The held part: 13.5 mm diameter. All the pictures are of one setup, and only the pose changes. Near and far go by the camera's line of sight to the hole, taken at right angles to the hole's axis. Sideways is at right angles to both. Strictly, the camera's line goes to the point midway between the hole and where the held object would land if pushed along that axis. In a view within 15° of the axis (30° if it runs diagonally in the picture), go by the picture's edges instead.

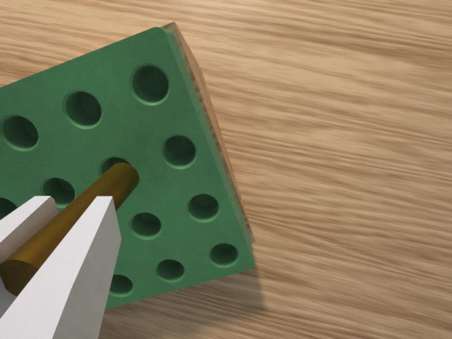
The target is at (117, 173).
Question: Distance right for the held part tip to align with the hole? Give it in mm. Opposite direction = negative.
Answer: -7.3

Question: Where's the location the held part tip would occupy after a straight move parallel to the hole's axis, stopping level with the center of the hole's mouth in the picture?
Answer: (131, 167)

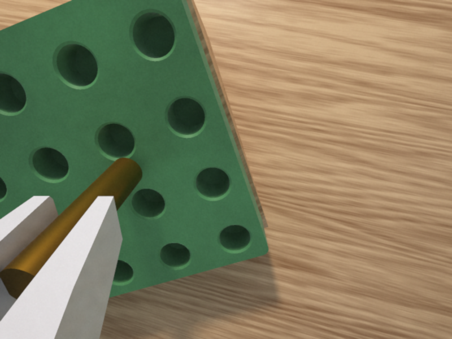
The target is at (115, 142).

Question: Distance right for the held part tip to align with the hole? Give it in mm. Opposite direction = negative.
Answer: -3.7

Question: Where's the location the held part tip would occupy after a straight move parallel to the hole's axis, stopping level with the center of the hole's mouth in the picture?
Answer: (128, 170)

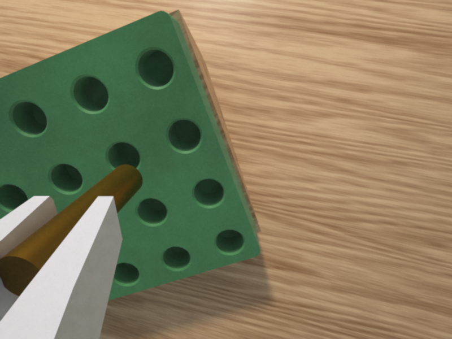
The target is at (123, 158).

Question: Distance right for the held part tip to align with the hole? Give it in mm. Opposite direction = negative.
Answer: -6.5

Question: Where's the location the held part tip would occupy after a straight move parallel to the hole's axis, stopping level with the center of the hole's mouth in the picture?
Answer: (137, 166)

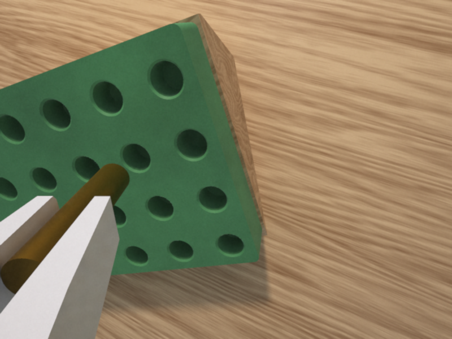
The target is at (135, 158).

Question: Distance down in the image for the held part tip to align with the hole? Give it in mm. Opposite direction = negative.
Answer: 0.2

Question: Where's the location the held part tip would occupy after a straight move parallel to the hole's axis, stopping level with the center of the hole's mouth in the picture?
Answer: (138, 154)

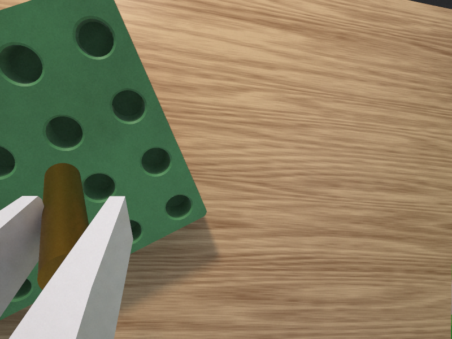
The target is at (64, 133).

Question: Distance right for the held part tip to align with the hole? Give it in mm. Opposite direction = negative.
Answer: -6.6

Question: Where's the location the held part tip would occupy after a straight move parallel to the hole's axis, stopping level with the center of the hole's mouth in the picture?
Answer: (68, 161)
